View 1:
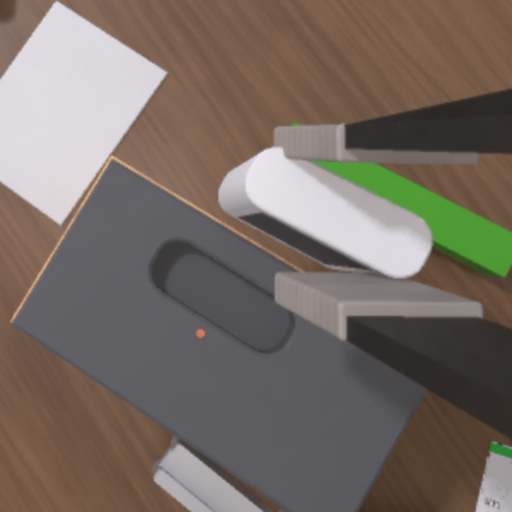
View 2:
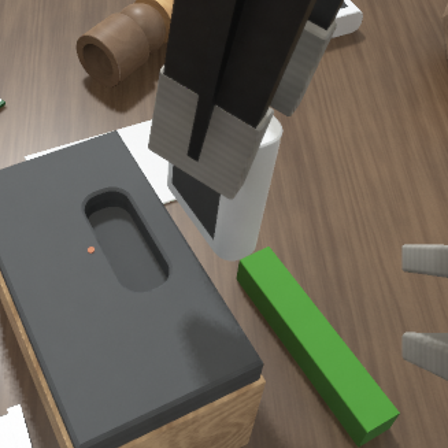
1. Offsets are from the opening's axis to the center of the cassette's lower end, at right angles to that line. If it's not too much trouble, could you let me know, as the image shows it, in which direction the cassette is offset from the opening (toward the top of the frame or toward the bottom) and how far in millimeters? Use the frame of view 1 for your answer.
Toward the top of the frame, 19.9 mm
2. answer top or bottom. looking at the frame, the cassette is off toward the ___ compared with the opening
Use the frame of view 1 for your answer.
top
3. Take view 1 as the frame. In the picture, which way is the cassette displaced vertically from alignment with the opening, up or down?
Up
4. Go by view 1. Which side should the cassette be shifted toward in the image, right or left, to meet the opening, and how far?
Left, 17.2 mm
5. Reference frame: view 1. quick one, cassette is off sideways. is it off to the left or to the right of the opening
to the right
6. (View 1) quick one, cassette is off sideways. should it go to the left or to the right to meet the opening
to the left
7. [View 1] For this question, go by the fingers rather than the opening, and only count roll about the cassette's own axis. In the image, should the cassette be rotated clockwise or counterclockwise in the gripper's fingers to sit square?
counterclockwise
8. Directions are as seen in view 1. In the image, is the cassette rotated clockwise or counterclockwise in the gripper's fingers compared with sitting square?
clockwise
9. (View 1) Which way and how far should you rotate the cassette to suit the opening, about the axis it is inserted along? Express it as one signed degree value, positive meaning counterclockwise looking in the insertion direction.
-3°
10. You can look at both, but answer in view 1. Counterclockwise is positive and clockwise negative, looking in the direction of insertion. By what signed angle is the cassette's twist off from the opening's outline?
+3°
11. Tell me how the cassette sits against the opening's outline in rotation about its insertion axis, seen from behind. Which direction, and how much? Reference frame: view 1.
Counterclockwise, 3 degrees
